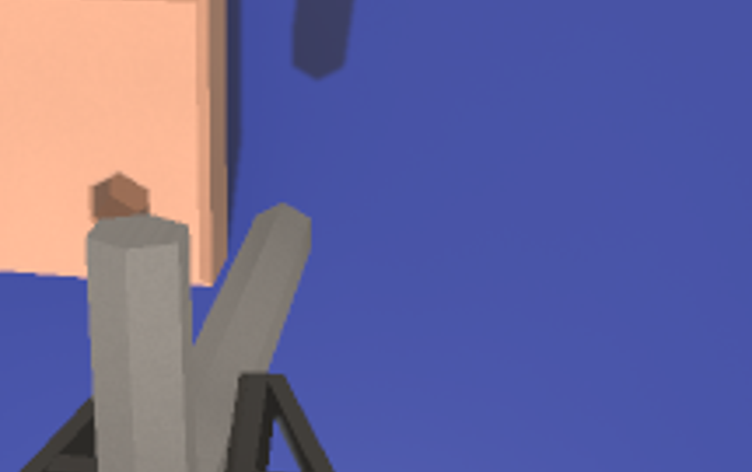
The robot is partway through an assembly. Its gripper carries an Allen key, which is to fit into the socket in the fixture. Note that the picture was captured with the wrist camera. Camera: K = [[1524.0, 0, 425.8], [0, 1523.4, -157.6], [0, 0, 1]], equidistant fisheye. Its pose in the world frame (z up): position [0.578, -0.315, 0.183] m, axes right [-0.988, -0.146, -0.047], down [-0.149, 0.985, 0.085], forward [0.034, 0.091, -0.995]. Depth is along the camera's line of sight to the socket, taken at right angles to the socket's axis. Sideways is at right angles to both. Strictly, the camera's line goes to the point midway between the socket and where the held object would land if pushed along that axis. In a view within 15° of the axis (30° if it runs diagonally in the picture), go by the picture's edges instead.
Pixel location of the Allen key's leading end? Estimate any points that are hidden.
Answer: (284, 230)

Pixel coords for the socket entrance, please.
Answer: (119, 204)

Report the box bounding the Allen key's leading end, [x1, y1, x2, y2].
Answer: [260, 206, 307, 254]

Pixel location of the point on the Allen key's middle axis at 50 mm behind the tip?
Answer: (207, 415)

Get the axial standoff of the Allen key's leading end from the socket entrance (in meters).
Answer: 0.0002 m

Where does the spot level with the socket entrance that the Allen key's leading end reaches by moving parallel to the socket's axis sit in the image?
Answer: (284, 230)

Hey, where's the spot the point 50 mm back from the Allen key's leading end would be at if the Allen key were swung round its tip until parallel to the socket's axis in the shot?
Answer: (207, 415)

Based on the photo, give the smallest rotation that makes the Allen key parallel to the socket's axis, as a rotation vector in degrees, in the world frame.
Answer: [0, 0, 0]

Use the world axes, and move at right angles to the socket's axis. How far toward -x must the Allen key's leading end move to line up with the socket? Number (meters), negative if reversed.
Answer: -0.0202

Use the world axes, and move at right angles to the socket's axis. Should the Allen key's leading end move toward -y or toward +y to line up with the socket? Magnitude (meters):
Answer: +y, 0.0005 m

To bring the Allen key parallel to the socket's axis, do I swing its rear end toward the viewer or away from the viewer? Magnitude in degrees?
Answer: 0°
